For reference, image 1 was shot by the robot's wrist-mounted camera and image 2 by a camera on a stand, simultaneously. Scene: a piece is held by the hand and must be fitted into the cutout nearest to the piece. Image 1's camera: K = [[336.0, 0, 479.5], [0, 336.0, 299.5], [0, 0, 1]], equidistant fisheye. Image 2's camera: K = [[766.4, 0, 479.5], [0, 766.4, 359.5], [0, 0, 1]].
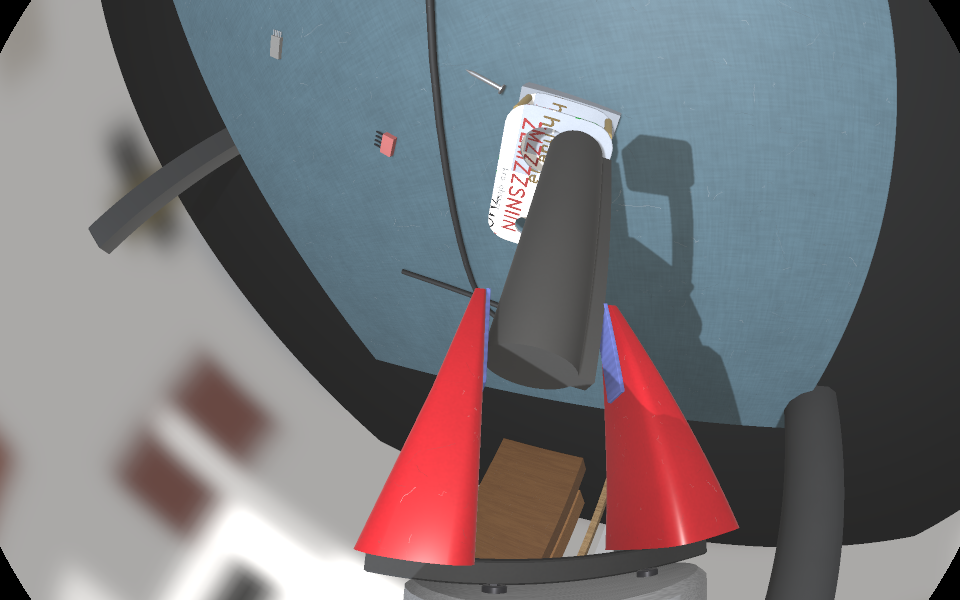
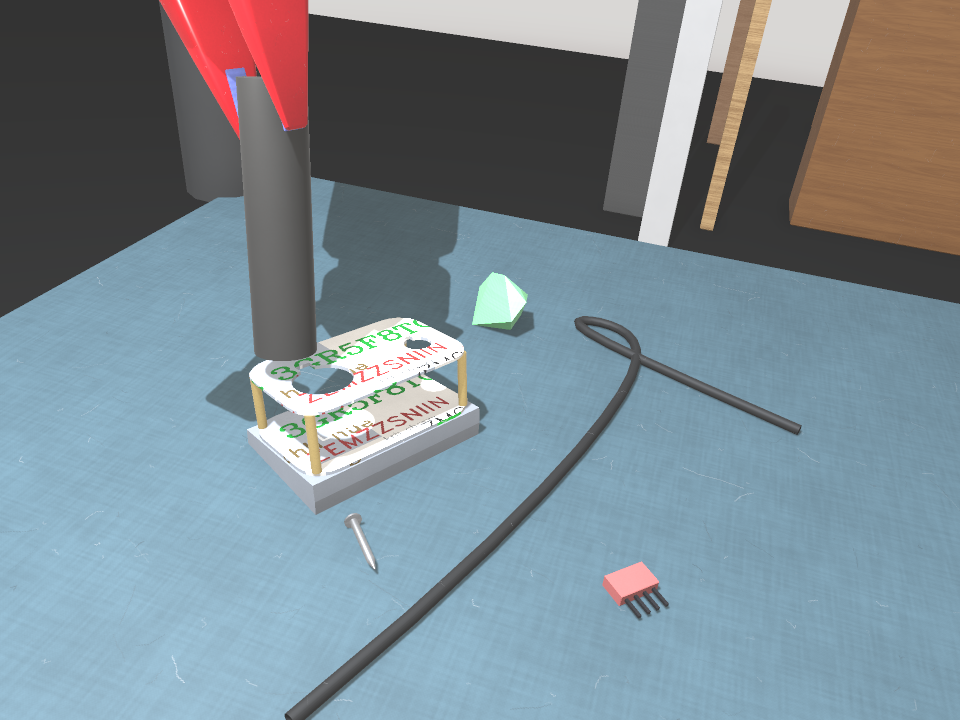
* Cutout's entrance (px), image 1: [545, 150]
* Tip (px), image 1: [575, 154]
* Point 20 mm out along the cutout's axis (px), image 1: [539, 163]
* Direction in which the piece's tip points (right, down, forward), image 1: [0.29, -0.79, 0.54]
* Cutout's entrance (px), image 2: [322, 379]
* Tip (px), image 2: [285, 350]
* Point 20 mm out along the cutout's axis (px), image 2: [318, 343]
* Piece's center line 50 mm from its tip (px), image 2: [280, 252]
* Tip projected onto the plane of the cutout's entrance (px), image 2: [289, 372]
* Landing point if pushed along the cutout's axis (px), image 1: [577, 146]
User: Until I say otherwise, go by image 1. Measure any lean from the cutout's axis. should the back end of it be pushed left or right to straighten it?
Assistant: left
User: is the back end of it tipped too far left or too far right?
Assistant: right
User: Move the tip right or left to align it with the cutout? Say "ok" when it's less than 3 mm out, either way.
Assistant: Left
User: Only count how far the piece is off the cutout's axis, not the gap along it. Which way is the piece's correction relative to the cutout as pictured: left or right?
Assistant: Left
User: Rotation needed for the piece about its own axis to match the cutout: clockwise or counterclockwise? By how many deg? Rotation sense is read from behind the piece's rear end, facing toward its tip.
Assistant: 0 deg
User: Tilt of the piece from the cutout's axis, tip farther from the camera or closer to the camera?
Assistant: Closer
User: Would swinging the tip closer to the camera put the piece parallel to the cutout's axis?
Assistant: No
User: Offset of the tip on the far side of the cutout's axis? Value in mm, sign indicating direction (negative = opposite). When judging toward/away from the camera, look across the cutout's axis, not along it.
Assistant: -10.4
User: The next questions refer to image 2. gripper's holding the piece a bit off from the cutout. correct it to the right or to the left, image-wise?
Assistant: to the right
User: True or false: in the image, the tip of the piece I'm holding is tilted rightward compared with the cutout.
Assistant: False
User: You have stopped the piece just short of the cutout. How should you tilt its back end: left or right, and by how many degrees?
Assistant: Left, 5°
